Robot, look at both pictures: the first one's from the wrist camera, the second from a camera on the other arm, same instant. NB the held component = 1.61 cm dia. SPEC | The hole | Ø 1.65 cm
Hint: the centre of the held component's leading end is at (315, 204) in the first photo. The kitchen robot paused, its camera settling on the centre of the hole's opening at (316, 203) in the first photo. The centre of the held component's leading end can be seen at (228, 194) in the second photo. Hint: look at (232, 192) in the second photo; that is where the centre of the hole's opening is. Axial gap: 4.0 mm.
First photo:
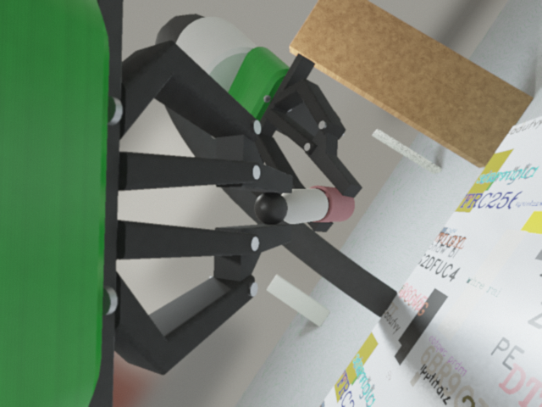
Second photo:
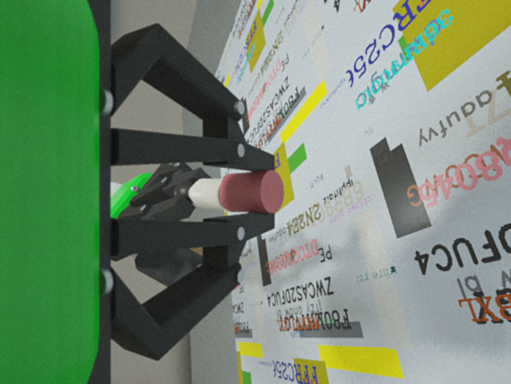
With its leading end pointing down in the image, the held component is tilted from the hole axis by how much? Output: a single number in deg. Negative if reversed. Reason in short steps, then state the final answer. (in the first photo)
Leading end at (315, 204)
30 mm back along its center line: (276, 207)
If it were straight, that would be at (276, 203)
The difference has a component of 4.8 px down in the image
At about 2.3 px/mm, that's 4.8 / 2.3 = 2.1 mm
Its back end leans asin(2.1 / 30) = 4° that way, so its leading end points up in the image
Answer: -4
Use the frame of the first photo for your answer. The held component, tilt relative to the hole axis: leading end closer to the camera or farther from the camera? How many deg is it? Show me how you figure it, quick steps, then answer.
Leading end at (315, 204)
30 mm back along its center line: (276, 207)
If it were straight, that would be at (276, 203)
The difference has a component of 0.0 px farther from the camera
At about 1.74 px/mm, that's 0.0 / 1.74 = 0.0 mm
Its back end leans asin(0.0 / 30) = 0° that way
Answer: 0°
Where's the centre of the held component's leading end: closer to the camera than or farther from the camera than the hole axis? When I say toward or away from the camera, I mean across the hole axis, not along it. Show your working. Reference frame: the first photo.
The first photo: leading end at (315, 204), hole at (316, 203)
The second photo: leading end at (228, 194), hole at (232, 192)
Let g be the gap along the axis, d the offset away from the first photo's camera, and s the offset downward in the first photo
s ≈ 0.4 mm
In the first photo it looks 0.6 mm out along the axis: 0.56 g + 0.83 d = 0.6
In the second photo it looks 1.0 mm across the axis (down is positive): -0.66 d - 0.75 s = 1.0
Solving: g = 4.0 mm, d = -2.0 mm
Answer: closer
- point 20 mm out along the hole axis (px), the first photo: (292, 202)
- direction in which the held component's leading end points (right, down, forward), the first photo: [0.67, -0.04, 0.74]
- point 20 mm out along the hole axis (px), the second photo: (203, 193)
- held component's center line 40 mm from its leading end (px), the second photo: (179, 192)
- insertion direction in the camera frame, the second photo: [0.80, -0.02, -0.59]
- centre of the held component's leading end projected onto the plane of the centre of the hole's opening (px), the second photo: (234, 194)
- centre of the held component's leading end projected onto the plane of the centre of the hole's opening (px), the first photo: (319, 204)
